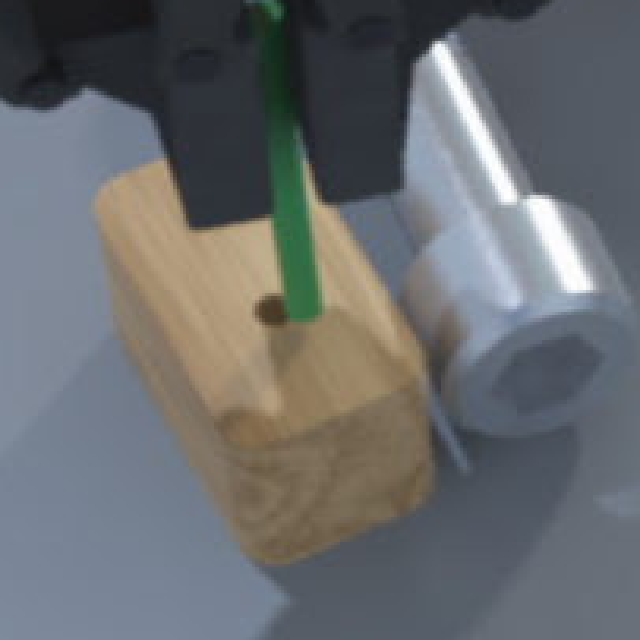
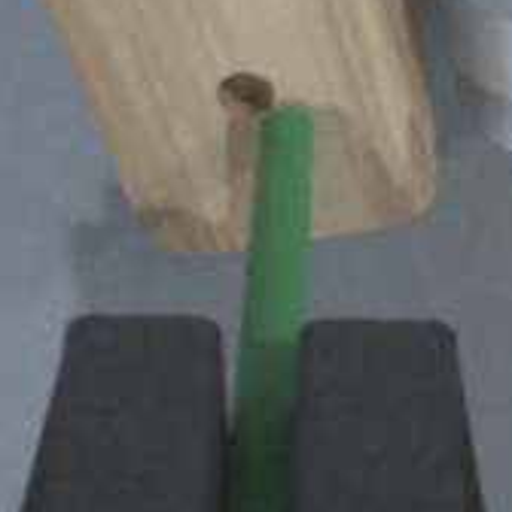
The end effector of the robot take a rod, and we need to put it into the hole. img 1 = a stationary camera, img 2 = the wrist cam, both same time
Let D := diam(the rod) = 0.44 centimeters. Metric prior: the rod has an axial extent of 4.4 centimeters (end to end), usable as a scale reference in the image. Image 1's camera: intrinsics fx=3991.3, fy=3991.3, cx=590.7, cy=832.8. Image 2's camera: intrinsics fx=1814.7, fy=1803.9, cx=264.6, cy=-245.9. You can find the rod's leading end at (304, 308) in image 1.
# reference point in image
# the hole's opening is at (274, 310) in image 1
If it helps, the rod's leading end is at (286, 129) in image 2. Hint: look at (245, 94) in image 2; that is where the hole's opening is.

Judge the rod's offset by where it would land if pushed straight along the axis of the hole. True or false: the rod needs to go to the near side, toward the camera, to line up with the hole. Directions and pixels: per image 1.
False
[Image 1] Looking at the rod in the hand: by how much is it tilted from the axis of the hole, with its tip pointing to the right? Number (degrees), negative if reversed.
1.0
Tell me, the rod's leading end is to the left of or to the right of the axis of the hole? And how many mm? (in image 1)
right, 3.4 mm
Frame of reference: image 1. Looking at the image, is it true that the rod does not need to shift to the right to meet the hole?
Yes
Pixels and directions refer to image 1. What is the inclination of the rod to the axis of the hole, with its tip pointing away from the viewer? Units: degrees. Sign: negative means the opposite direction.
-5.7
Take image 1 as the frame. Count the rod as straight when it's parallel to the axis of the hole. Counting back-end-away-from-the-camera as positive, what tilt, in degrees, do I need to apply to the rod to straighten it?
-5.7 degrees
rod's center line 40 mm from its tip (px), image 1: (263, 42)
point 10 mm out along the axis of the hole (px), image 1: (266, 254)
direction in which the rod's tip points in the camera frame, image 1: [0.05, 0.58, 0.81]
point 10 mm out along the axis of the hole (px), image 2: (238, 189)
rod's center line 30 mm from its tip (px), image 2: (264, 432)
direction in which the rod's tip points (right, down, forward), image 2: [0.06, -0.45, 0.89]
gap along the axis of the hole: 1.7 mm
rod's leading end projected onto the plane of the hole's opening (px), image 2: (287, 114)
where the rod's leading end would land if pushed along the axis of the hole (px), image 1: (305, 318)
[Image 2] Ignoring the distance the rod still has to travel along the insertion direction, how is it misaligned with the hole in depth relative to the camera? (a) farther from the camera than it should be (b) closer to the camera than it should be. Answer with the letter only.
a
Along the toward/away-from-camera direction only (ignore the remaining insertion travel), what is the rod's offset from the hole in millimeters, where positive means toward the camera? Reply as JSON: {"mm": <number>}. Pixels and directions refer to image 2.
{"mm": -1.7}
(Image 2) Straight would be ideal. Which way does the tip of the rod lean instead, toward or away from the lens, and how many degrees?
Away from the lens, 5.8°
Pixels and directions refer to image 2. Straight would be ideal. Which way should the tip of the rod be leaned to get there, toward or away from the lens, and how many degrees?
Toward the lens, 5.8°
